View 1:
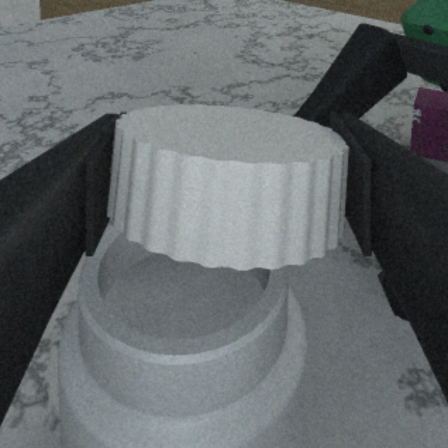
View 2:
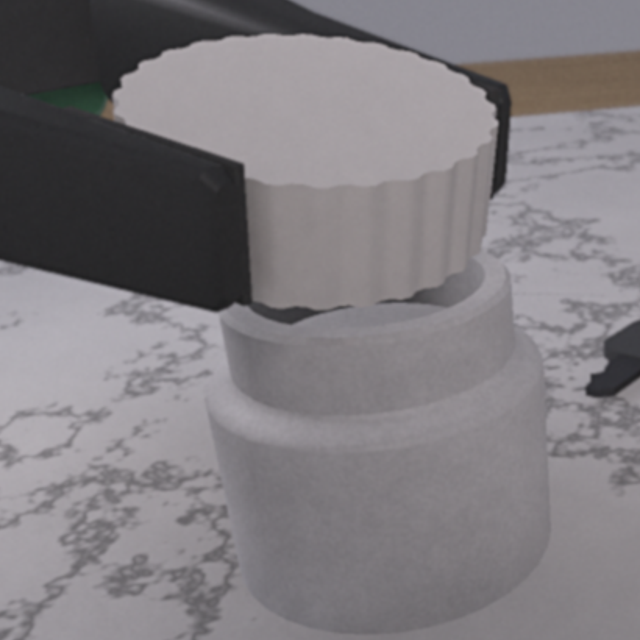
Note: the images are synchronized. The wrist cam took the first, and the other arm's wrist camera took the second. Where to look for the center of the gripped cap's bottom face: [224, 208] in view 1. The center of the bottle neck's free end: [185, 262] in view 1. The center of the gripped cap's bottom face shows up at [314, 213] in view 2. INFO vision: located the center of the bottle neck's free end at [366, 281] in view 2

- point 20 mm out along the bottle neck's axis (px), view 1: [185, 179]
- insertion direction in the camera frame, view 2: [0.04, 0.90, 0.44]
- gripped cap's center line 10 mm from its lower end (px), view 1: [228, 161]

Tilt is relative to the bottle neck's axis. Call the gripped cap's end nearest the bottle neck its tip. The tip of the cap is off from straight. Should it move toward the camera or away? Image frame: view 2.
toward

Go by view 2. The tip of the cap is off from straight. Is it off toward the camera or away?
away
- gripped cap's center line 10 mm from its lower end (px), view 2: [313, 149]

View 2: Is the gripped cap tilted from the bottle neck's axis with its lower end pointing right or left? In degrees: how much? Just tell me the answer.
left, 6.8°
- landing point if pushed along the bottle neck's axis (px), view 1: [224, 264]
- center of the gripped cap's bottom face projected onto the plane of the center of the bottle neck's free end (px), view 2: [326, 299]
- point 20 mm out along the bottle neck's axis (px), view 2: [351, 155]

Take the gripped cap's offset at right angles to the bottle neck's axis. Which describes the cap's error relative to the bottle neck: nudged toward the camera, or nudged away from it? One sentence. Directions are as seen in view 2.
It's nudged toward the camera.

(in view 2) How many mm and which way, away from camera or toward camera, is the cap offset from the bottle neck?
5.9 mm toward the camera.

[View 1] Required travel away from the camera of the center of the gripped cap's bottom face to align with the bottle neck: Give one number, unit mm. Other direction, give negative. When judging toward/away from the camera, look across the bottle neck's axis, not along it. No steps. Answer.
0.8

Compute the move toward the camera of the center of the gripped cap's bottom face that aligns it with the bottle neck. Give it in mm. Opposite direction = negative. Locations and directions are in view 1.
-0.8
